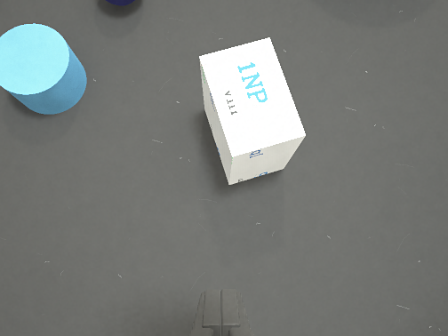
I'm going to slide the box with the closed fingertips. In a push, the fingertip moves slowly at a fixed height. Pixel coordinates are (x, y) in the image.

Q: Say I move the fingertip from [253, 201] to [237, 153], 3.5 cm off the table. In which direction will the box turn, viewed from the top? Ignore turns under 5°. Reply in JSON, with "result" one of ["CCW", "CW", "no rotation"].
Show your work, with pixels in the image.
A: In the image, it goes mostly up.
The center of mass is at [247, 120].
The push's line passes left of the center of mass.
Pushing up, left of the center of mass, turns it clockwise.
Answer: {"result": "CW"}
